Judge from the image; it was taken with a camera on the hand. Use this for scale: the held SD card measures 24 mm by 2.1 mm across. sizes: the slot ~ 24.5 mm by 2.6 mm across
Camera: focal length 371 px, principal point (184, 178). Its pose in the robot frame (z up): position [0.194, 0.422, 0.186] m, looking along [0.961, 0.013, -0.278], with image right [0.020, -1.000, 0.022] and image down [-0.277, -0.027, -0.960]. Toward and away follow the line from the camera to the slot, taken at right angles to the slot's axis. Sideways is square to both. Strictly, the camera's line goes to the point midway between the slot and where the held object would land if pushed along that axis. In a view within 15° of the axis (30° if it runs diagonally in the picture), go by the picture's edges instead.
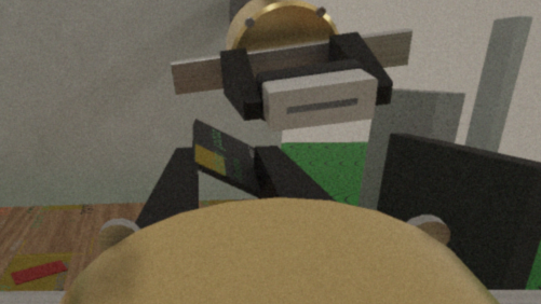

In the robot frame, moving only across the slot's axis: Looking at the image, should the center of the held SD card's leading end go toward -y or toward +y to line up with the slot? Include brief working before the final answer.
Move to the right ≈ 33.0 mm, along [-0.13, -0.85, 0.52]
Move away from the viewer ≈ 11.7 mm, along [0.20, -0.53, -0.82]
y: 33.0 × -0.85 + 11.7 × -0.53 = -34.3 mm
Final answer: -y
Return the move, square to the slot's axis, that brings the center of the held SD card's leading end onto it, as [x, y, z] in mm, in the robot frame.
[-1.8, -34.1, 7.5]
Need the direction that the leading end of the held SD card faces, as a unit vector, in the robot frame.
[0.97, 0.00, 0.23]
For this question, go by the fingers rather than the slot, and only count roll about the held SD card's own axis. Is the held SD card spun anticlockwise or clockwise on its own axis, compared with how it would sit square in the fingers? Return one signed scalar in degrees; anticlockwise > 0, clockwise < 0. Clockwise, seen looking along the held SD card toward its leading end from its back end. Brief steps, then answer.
Across its leading end, its midline runs from (194, 121) to (256, 151)
Square in the fingers, that would run from (190, 137) to (261, 135)
So it's rolled about 29° clockwise
Final answer: -29
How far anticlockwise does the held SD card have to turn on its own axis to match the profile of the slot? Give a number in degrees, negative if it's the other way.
35
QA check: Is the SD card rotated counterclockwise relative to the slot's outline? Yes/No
No
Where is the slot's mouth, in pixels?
(321, 106)
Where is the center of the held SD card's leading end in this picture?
(225, 136)
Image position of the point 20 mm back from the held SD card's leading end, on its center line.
(230, 162)
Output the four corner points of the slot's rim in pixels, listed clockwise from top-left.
(286, 107), (358, 97), (357, 104), (286, 114)
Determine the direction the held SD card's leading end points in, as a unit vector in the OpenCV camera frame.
[0.03, -0.49, 0.87]
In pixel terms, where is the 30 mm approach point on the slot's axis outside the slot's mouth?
(353, 140)
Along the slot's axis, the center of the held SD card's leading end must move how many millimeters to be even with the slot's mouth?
11.1 mm
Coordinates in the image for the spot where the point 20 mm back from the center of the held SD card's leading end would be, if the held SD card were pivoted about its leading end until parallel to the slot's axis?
(230, 163)
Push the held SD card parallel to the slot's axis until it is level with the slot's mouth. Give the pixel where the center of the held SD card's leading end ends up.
(223, 124)
